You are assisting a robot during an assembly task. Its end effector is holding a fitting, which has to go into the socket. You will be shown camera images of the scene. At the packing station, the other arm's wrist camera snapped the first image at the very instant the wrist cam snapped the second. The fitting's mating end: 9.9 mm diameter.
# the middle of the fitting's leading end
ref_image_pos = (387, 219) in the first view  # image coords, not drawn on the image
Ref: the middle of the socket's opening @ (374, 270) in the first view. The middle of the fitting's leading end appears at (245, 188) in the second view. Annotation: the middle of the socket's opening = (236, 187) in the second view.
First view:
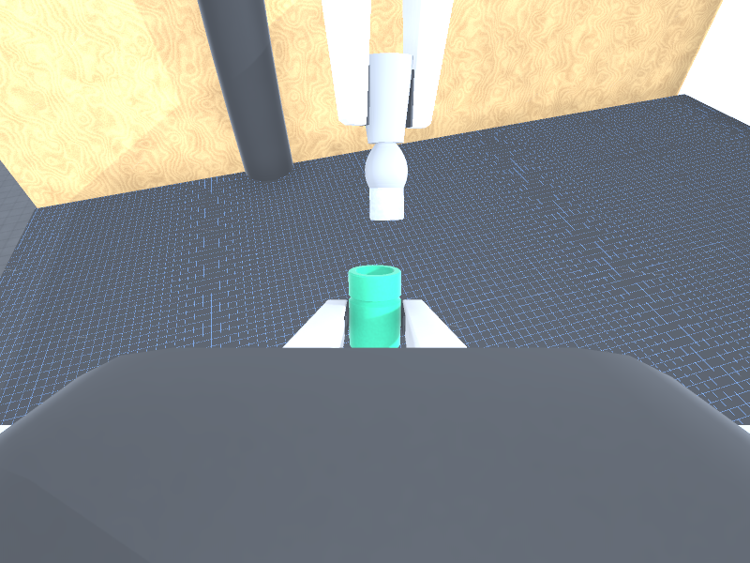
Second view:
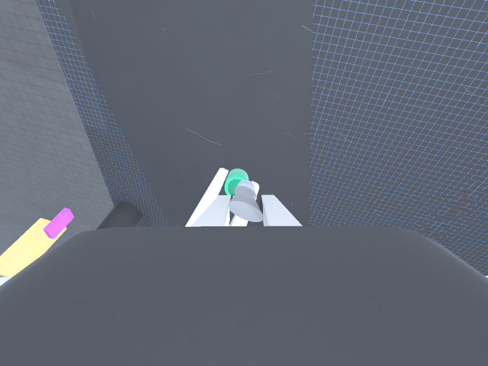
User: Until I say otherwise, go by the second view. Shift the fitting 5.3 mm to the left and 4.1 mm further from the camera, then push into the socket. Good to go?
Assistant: No. Swing the fitting's rear end 3° further from the camera, pivoting on its tip. Then make that move, and push it straight in.
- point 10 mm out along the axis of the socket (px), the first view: (374, 235)
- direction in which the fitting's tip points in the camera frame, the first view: [0.02, 0.98, 0.20]
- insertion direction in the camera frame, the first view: [0.00, 0.97, 0.25]
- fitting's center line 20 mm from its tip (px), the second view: (245, 197)
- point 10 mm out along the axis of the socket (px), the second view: (236, 192)
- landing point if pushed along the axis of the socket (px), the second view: (245, 182)
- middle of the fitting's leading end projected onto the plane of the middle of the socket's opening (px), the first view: (386, 266)
